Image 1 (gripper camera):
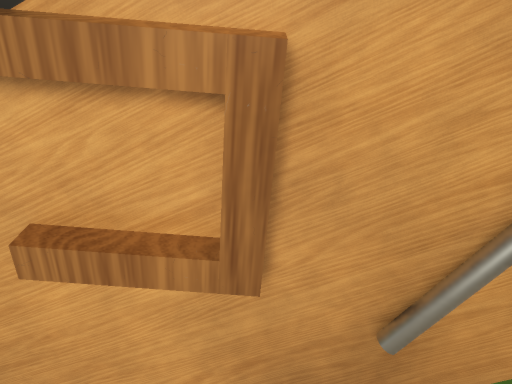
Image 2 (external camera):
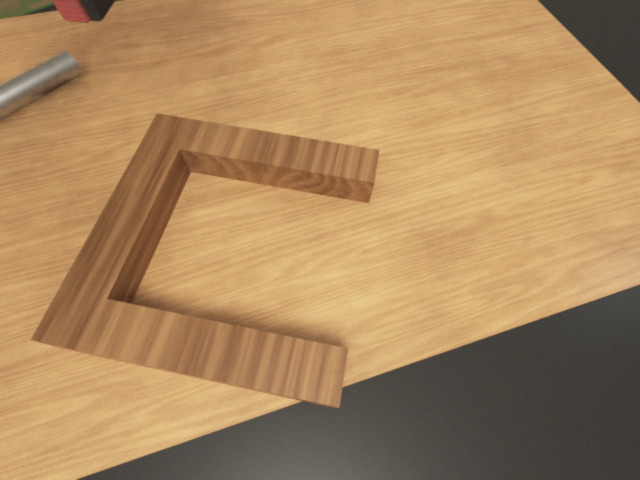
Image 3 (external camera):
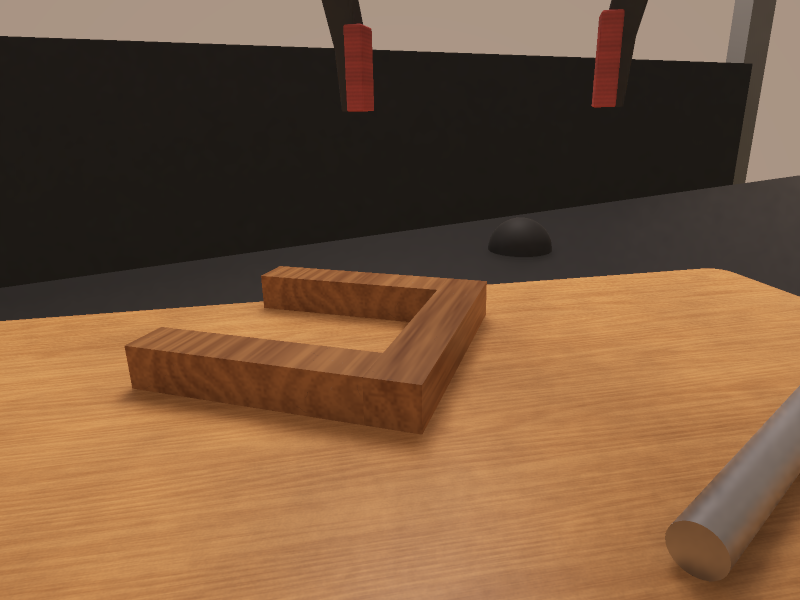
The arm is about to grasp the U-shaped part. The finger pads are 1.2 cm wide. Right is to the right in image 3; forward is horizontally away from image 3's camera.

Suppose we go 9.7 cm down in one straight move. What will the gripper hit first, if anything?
Nothing
